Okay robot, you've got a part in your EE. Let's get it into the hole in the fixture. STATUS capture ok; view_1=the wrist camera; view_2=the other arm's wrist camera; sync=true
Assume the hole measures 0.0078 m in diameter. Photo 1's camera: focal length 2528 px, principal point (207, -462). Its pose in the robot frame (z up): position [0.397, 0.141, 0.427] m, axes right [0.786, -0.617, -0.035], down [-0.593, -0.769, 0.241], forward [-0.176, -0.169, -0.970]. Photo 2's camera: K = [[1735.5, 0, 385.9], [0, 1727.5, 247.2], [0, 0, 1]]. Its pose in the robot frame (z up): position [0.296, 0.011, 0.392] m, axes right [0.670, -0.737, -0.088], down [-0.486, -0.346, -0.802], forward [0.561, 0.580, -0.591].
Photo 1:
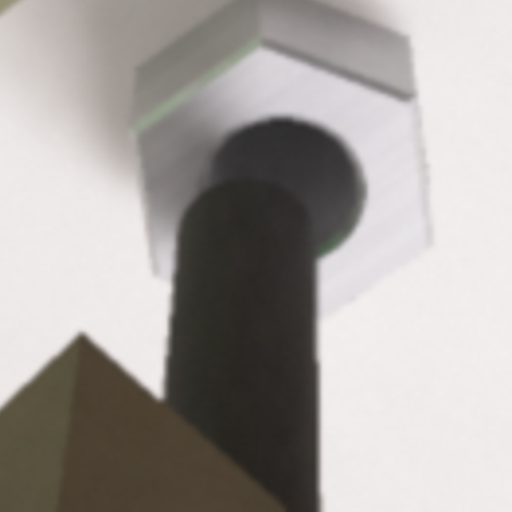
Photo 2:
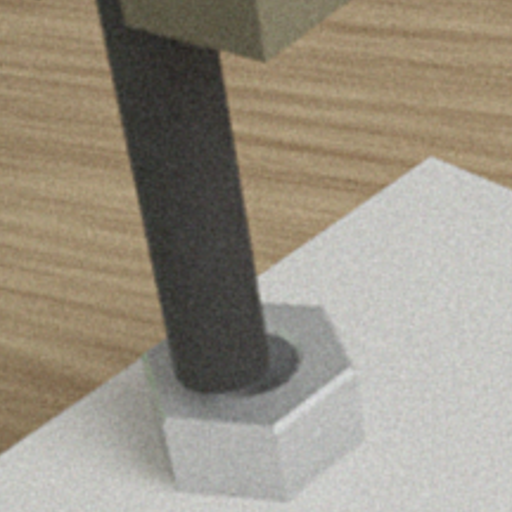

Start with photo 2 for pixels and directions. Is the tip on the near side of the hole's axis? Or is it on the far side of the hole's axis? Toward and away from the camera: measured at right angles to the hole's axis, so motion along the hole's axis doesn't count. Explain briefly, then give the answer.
Photo 2: tip at (221, 362), hole at (246, 359)
Photo 1: tip at (246, 242), hole at (282, 190)
Let g be the gap along the axis, d the offset away from photo 2's camera, and s the offset to the right in photo 2
s ≈ -1.8 mm
In photo 2 it looks 0.2 mm out along the axis: 0.77 g + 0.63 d + 0.01 s = 0.2
In photo 1 it looks 2.6 mm out along the axis: 0.48 g - 0.88 d - 0.02 s = 2.6
Solving: g = 1.8 mm, d = -1.9 mm
So: Near side
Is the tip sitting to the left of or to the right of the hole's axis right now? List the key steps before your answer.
Tip at (221, 362), hole at (246, 359)
Gap along the axis ≈ 1.8 mm
Pushed straight in, it lands at (225, 380)
Its miss has a component of 24.3 px left
Scale that way ≈ 13.44 px/mm
Offset = 24.3 / 13.44 = 1.8 mm
So: Left
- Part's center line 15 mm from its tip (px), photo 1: (240, 412)
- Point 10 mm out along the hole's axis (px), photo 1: (280, 294)
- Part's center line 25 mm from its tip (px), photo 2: (166, 70)
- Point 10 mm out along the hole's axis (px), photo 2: (227, 253)
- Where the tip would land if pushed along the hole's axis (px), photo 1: (247, 224)
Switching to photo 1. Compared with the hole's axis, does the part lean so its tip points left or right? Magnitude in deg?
0 degrees
